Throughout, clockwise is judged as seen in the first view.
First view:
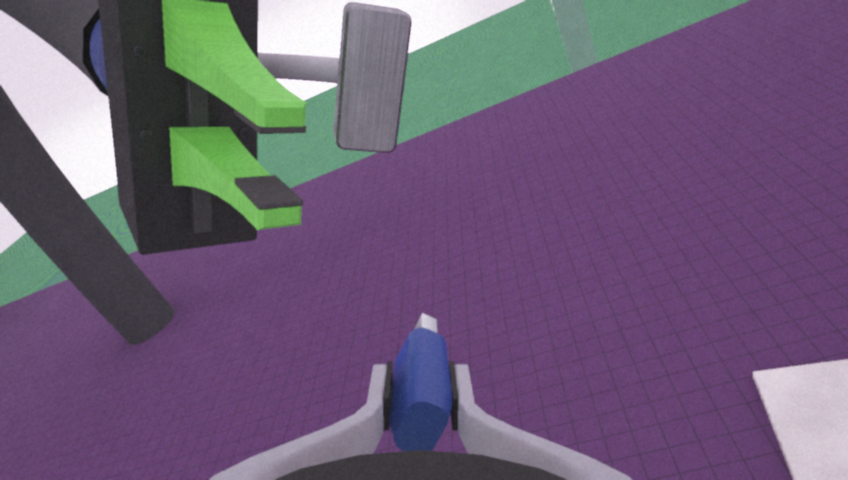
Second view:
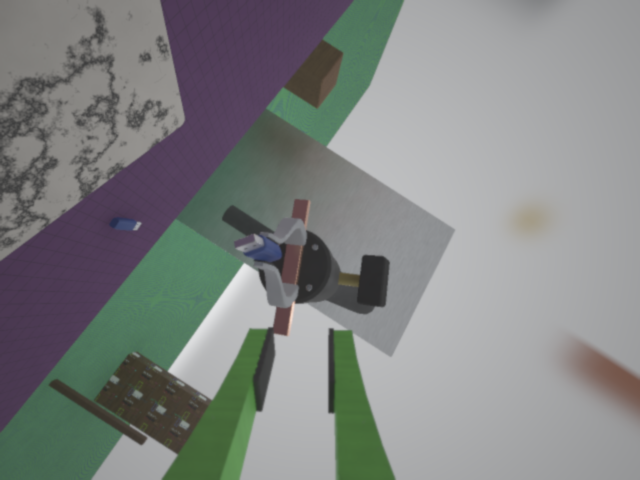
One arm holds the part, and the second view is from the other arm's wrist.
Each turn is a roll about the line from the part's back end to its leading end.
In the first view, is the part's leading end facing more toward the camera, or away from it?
Away
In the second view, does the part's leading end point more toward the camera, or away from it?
Toward
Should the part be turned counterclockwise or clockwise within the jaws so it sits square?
Counterclockwise
